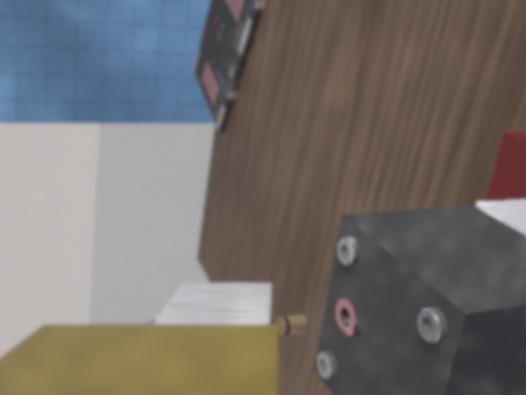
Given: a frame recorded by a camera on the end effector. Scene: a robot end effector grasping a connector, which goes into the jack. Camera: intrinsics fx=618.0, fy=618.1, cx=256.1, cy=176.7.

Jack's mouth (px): [345, 317]
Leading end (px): [305, 323]
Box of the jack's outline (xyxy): [340, 307, 350, 326]
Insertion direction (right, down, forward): [0.91, -0.03, 0.41]
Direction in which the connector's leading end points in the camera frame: [0.91, -0.01, 0.41]
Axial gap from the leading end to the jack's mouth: 10 mm
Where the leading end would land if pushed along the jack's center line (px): [346, 317]
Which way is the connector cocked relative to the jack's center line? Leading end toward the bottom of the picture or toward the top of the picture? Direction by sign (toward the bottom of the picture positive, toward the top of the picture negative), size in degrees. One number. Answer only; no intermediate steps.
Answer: 1
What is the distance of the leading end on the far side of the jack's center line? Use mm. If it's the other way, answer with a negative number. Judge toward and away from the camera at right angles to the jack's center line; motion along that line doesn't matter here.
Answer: -1
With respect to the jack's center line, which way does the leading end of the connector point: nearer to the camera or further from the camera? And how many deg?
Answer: Unclear from this view: somewhere between 14° nearer and 15° further. I'd look again from closer, or from another side.
